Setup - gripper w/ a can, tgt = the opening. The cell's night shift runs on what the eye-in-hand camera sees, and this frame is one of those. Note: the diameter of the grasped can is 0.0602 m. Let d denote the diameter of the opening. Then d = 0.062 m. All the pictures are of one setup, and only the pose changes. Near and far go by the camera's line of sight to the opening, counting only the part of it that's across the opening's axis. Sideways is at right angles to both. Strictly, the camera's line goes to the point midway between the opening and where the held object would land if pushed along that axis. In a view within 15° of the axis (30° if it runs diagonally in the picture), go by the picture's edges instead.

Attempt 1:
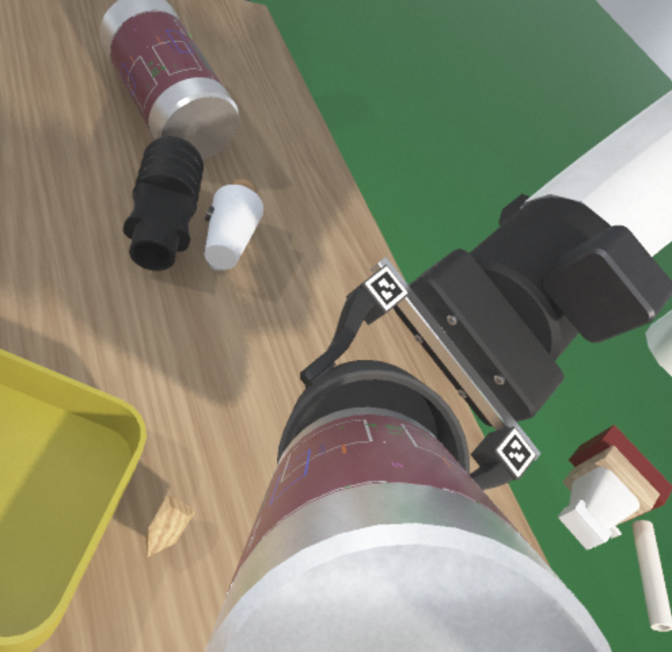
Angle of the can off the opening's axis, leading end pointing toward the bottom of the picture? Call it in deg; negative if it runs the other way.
0
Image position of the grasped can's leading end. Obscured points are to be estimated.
(365, 501)
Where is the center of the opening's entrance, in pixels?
(373, 466)

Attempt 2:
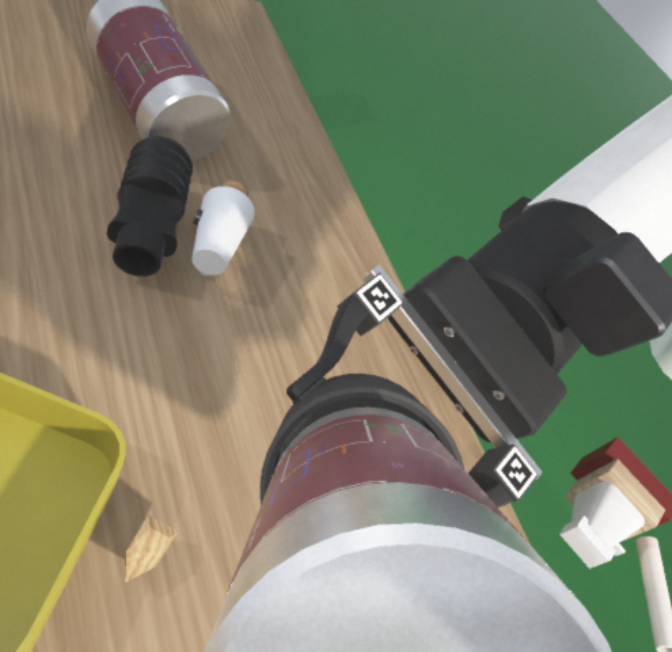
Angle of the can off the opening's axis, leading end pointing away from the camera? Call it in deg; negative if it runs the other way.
0
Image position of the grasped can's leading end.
(365, 501)
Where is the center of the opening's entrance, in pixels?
(363, 490)

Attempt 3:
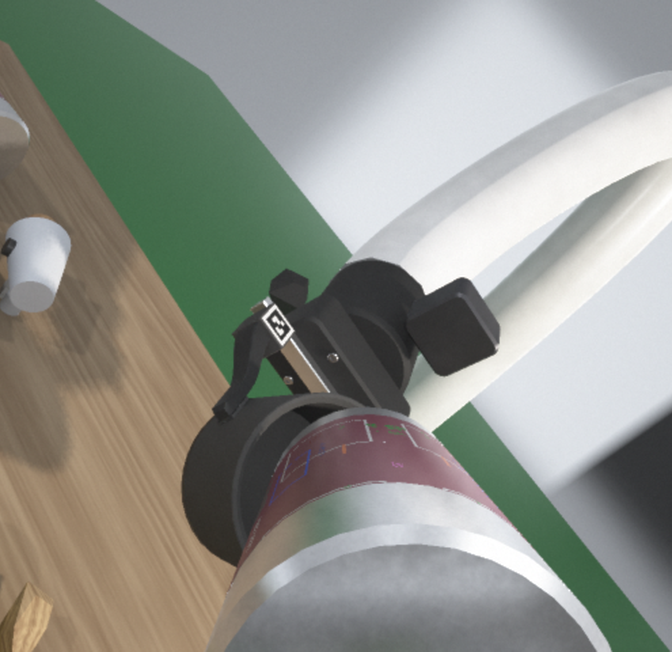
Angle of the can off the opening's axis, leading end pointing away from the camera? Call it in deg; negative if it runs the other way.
29
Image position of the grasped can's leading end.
(365, 501)
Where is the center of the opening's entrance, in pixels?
(324, 491)

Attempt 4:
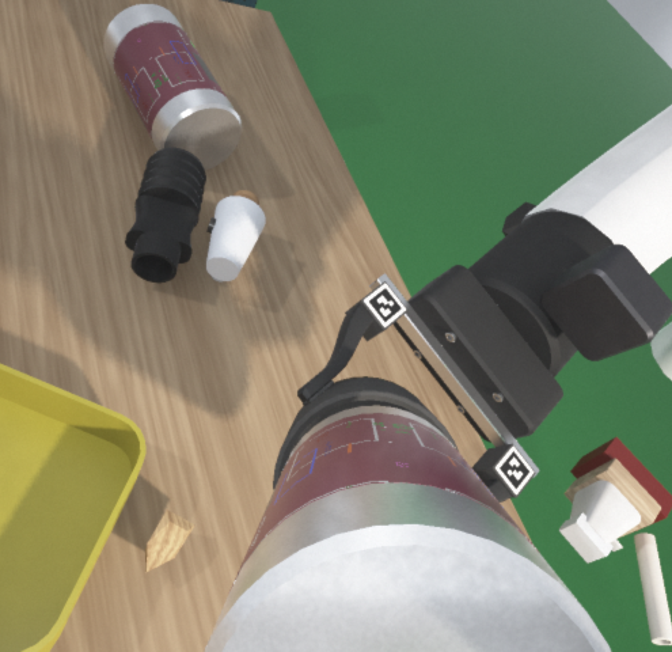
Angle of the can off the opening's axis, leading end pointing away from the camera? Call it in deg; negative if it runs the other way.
0
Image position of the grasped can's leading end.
(374, 500)
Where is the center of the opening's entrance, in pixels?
(369, 487)

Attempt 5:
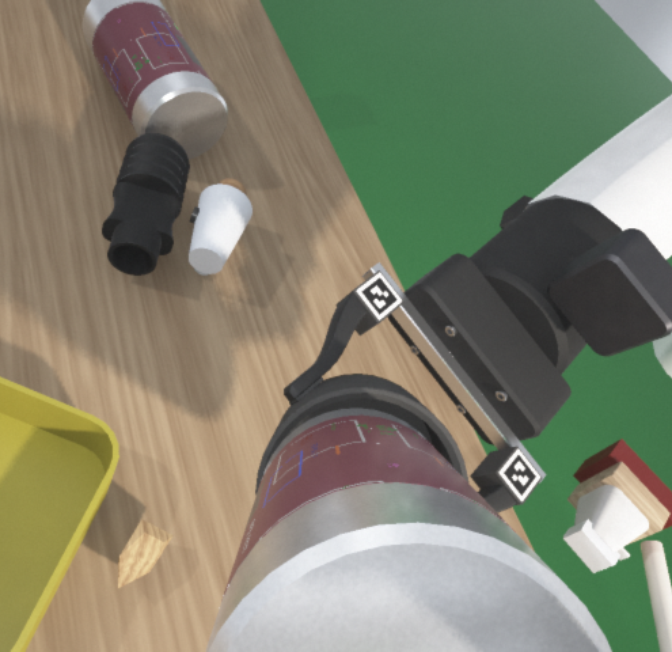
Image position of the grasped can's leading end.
(354, 502)
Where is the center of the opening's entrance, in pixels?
(362, 494)

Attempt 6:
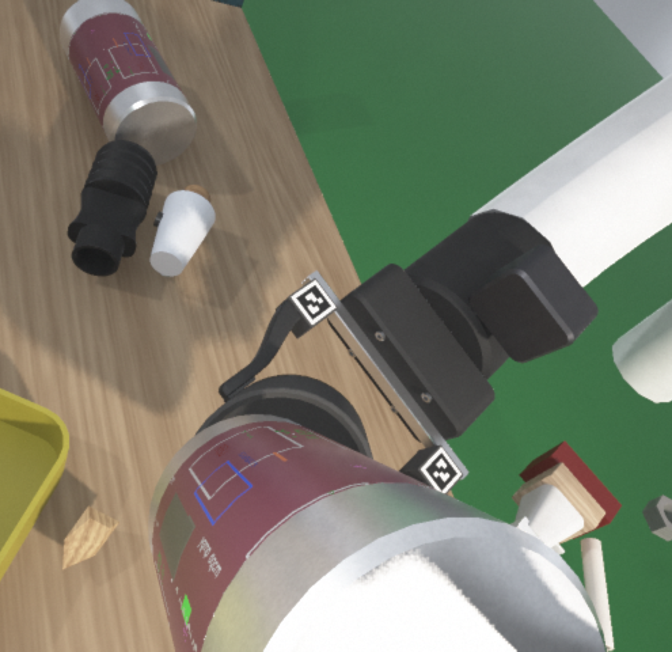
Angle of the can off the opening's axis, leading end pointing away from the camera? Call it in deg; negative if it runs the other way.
9
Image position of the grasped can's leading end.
(250, 512)
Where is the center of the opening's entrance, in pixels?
(278, 485)

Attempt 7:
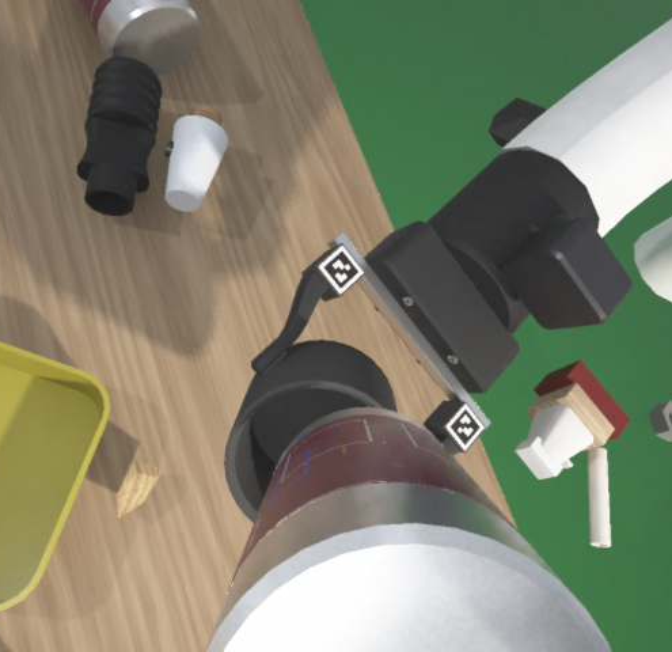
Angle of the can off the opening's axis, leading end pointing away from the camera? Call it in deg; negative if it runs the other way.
14
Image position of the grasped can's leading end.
(365, 501)
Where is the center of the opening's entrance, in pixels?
(316, 467)
